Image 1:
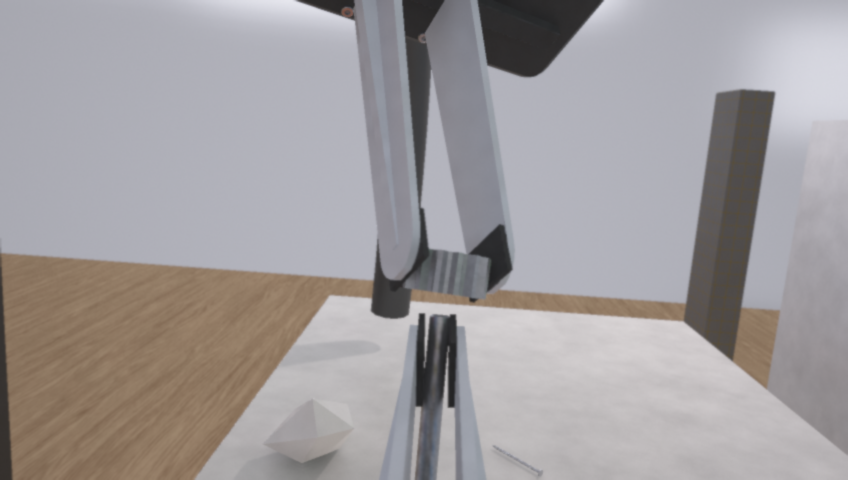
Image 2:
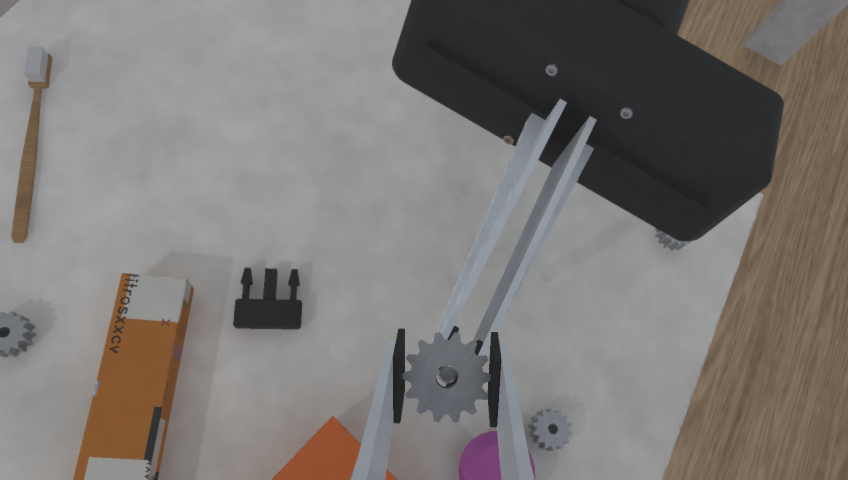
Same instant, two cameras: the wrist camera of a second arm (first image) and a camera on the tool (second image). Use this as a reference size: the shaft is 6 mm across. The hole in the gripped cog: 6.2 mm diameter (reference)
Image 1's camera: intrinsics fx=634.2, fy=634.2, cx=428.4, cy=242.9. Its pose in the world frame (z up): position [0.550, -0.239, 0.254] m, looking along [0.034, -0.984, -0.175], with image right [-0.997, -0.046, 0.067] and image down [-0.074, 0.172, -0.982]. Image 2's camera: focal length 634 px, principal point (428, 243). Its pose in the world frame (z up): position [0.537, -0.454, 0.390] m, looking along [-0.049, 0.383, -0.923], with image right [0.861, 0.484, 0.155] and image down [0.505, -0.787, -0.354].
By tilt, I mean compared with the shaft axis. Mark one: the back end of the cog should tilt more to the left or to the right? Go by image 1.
left

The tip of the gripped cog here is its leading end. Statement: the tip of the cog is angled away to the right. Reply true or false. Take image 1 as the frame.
false
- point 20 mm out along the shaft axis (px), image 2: (448, 381)

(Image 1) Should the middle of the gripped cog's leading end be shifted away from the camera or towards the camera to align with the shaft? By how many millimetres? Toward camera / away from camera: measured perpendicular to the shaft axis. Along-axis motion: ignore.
0 mm

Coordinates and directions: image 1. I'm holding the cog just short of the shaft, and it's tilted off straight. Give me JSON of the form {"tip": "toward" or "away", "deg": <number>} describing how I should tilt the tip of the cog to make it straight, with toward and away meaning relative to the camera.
{"tip": "toward", "deg": 4}

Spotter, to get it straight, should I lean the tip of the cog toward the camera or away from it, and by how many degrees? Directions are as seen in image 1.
Toward the camera, 4°
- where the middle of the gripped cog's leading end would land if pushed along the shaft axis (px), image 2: (446, 373)
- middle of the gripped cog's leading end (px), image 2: (446, 375)
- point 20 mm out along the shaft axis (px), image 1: (446, 243)
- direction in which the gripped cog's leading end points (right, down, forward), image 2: [0.03, 0.18, 0.98]
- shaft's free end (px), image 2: (446, 373)
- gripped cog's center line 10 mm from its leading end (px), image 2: (446, 376)
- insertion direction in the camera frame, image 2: [0.01, 0.10, 0.99]
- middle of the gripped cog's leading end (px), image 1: (442, 293)
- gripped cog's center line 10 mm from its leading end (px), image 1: (447, 258)
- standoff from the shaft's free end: 6 mm
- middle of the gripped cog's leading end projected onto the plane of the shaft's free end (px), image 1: (440, 314)
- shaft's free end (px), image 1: (440, 314)

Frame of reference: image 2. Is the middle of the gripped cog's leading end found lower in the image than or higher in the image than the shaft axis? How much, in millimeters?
0 mm
